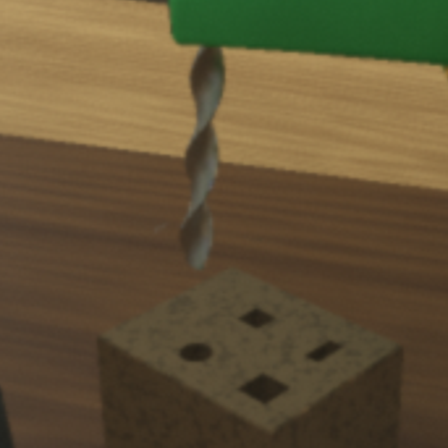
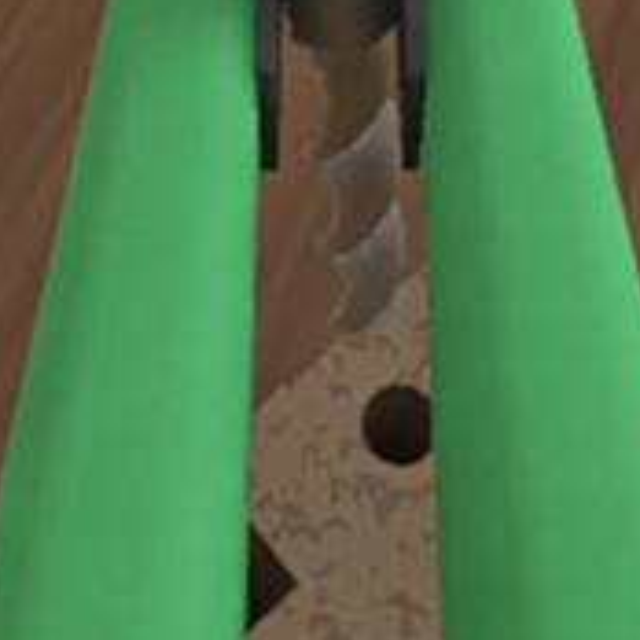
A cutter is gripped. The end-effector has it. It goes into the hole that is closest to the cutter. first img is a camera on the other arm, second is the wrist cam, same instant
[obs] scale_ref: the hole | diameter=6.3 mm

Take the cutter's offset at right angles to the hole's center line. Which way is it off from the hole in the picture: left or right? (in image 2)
Left
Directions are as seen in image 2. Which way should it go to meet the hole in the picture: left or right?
Right
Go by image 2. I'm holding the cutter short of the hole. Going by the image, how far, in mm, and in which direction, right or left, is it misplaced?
3.1 mm, left
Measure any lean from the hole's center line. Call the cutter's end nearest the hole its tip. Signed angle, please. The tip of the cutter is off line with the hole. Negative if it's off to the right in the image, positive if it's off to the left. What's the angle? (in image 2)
-2°
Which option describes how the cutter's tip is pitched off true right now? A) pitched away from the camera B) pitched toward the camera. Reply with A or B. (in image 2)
A
